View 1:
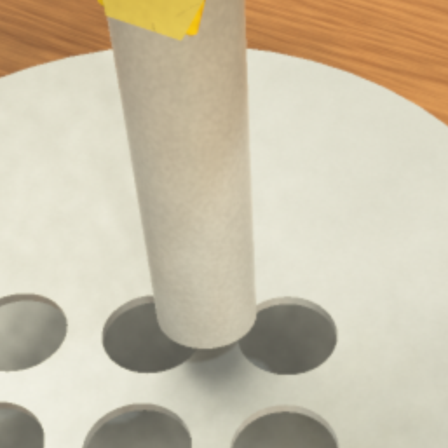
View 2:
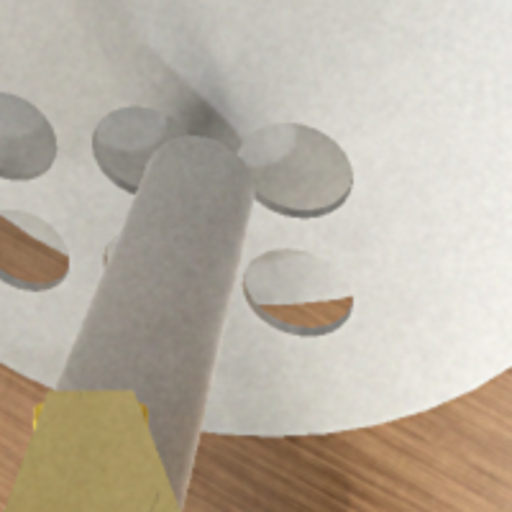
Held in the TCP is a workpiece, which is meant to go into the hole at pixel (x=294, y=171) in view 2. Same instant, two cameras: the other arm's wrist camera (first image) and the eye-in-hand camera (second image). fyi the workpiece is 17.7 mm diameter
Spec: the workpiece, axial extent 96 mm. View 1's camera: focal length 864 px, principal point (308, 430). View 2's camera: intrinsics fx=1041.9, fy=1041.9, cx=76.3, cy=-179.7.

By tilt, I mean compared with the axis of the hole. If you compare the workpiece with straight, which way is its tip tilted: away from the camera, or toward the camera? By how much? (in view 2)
Away from the camera, 5 degrees
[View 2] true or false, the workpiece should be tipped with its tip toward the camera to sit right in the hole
true
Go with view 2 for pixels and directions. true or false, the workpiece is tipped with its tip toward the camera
false
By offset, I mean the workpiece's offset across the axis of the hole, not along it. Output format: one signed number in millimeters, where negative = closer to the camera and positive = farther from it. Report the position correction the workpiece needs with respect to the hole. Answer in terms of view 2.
-3
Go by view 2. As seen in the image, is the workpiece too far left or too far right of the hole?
Too far left
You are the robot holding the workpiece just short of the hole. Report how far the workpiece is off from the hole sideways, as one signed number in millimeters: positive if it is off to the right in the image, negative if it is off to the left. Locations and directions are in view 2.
-14 mm
